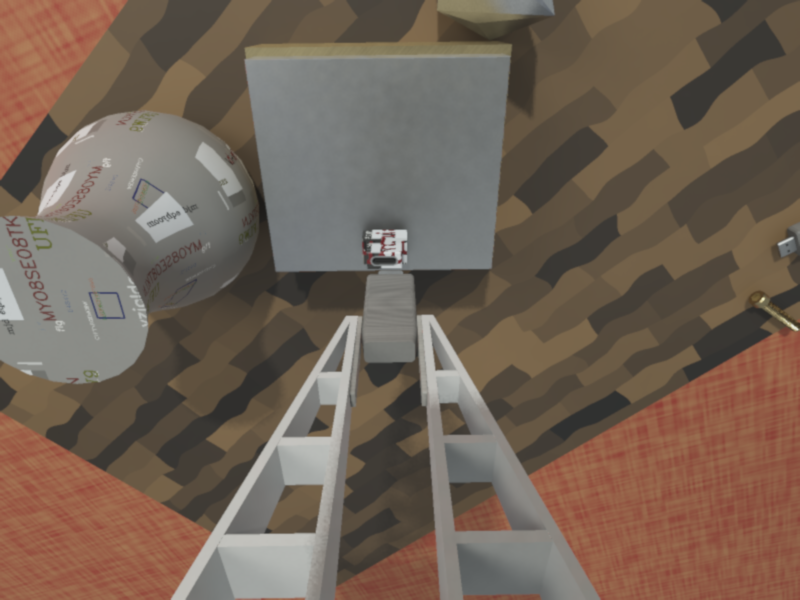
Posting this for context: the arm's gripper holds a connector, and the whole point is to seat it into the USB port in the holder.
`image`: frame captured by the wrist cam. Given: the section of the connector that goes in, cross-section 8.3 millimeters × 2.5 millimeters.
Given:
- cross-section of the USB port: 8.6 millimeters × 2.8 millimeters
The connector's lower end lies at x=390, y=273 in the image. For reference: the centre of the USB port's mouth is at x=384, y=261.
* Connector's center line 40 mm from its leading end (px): x=389, y=342
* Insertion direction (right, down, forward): [-0.01, -0.49, 0.87]
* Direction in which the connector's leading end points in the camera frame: [-0.01, -0.49, 0.87]
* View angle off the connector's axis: 27°
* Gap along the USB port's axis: 0.0098 m
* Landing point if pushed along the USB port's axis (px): x=390, y=260
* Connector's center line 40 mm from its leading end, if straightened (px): x=389, y=342
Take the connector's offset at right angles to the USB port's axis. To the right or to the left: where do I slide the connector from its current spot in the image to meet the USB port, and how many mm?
To the left, 2.3 mm
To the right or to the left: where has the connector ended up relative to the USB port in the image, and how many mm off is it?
To the right, 2.3 mm
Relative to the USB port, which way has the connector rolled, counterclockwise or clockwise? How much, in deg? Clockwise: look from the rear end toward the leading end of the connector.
0°
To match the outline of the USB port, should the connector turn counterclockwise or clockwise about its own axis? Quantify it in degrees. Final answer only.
0°
